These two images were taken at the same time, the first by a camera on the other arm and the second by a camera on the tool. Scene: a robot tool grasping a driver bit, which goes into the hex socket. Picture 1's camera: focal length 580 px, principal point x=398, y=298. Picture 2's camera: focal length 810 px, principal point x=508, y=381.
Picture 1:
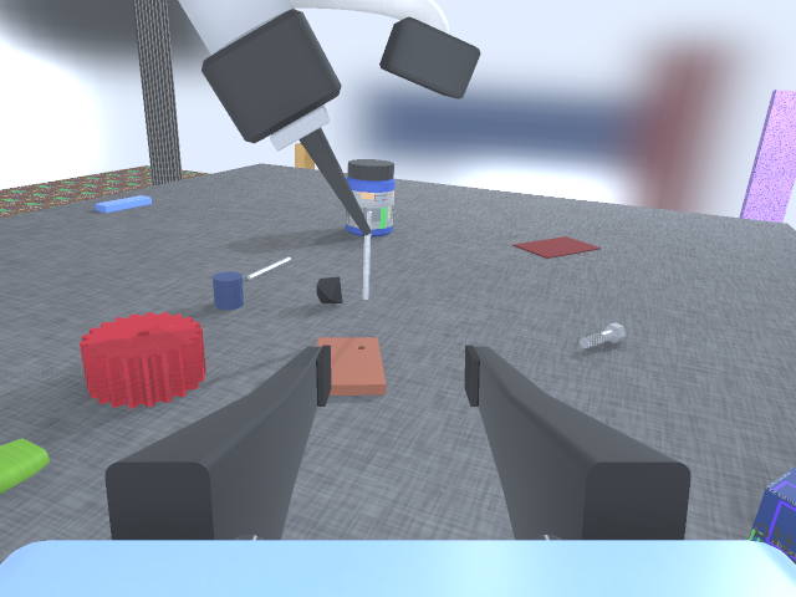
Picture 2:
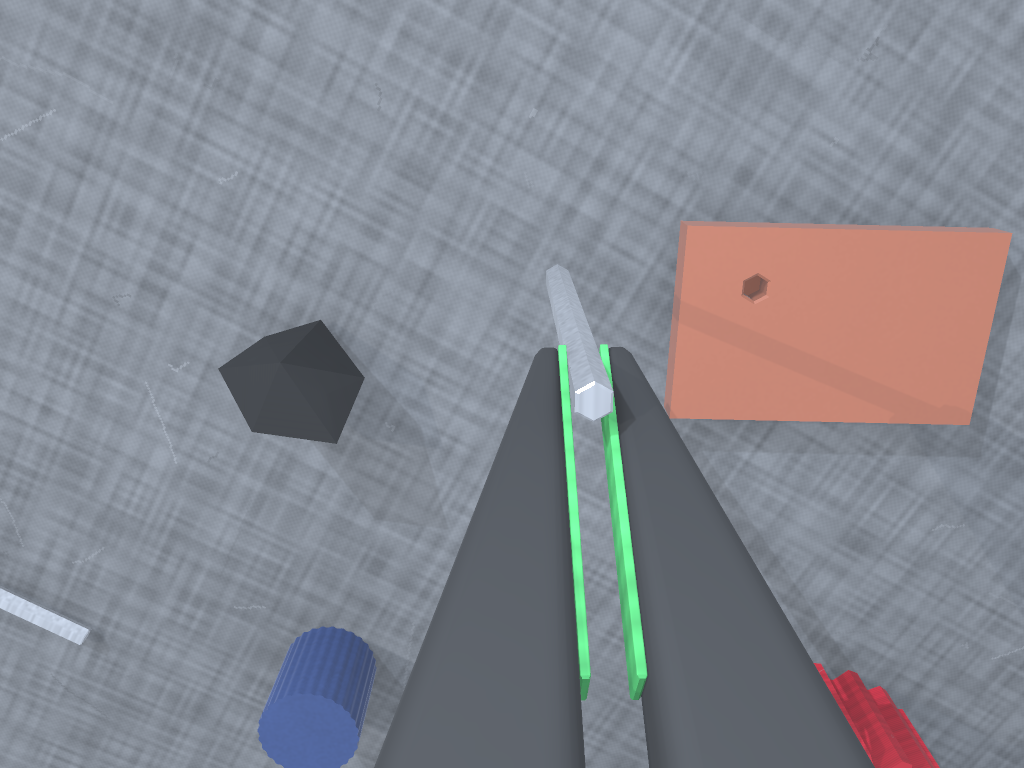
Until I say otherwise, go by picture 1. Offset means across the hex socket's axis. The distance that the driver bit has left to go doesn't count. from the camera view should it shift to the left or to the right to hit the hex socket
to the left
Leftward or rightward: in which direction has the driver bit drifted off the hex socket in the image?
Rightward
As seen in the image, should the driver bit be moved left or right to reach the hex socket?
Left
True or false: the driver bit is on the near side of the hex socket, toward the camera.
False
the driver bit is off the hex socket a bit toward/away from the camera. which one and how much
away, 31.2 mm
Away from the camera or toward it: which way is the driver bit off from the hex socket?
away
